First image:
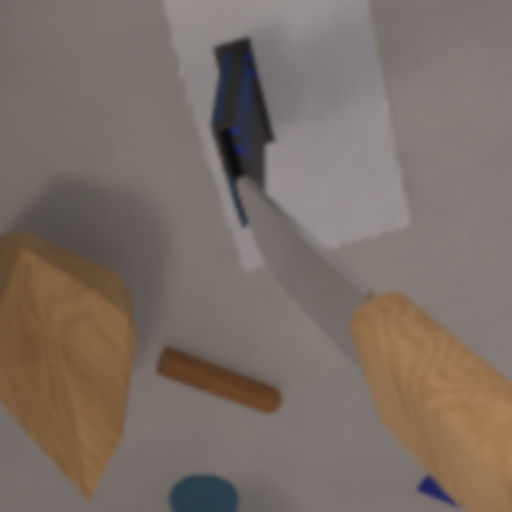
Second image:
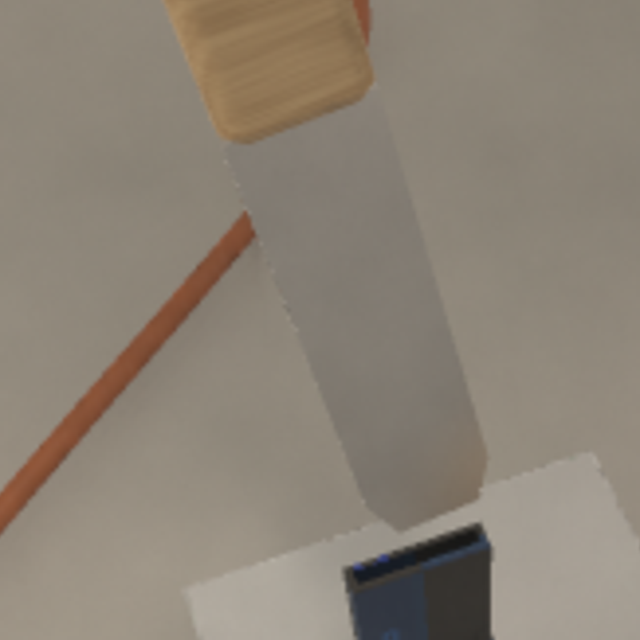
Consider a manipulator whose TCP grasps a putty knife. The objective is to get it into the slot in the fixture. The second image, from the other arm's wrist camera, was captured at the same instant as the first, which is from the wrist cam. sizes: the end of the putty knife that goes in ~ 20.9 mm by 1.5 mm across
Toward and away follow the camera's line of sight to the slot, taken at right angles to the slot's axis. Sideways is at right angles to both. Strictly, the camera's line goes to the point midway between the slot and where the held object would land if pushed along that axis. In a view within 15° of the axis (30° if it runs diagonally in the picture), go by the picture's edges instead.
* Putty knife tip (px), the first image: (247, 213)
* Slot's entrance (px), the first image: (237, 175)
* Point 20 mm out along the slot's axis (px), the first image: (235, 223)
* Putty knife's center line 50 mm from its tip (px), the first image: (332, 301)
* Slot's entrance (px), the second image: (417, 556)
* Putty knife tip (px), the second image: (438, 515)
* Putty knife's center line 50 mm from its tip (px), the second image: (348, 257)
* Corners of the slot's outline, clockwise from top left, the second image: (351, 571), (475, 528), (482, 541), (357, 585)
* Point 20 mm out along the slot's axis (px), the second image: (412, 494)
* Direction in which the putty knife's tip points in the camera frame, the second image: [0.21, 0.65, 0.73]
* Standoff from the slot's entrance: 9.3 mm
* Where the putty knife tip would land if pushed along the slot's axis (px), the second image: (440, 543)
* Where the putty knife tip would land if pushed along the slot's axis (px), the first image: (247, 192)
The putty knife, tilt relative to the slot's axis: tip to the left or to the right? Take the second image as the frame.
Right
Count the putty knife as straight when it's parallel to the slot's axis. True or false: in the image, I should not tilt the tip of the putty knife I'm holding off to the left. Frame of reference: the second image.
False
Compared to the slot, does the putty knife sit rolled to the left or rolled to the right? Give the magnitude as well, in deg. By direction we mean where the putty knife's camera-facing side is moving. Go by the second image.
0.0°
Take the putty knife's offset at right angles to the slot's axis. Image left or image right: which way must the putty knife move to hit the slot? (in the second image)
Image left
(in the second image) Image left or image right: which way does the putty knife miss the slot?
Image right
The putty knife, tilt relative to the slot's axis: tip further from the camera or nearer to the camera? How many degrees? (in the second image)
Nearer, 16.4°
